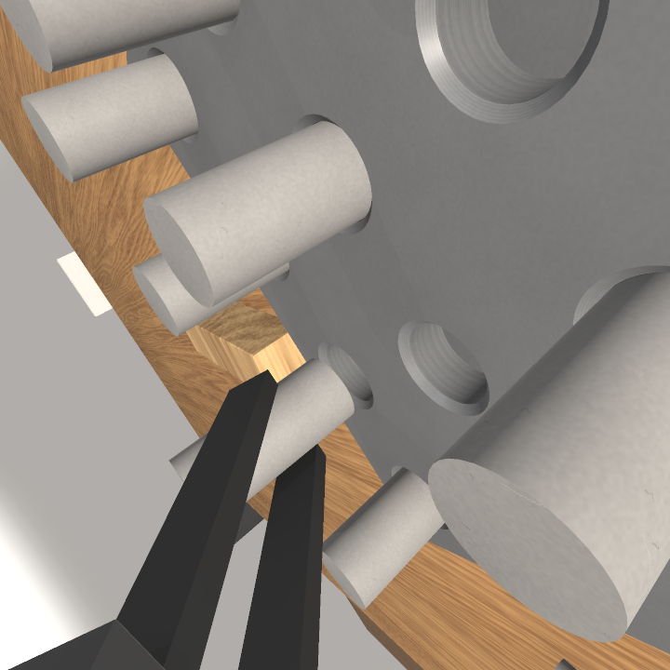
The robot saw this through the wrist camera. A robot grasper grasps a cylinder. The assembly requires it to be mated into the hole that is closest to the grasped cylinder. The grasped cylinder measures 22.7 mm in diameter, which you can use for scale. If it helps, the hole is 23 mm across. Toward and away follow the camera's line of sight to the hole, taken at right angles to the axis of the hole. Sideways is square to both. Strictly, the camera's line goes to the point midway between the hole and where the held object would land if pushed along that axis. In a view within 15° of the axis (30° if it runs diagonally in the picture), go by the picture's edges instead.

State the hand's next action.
It's lined up and straight, so push it straight in.
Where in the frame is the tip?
(330, 387)
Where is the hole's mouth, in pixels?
(344, 376)
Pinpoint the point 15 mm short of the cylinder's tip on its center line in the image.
(294, 414)
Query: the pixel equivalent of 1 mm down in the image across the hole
3.0
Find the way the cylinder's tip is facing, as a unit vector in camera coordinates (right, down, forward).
[0.74, -0.52, 0.43]
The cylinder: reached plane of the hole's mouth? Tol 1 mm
No
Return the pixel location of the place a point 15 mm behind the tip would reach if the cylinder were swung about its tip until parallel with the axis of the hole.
(294, 414)
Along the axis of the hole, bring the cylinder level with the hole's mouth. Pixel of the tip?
(344, 376)
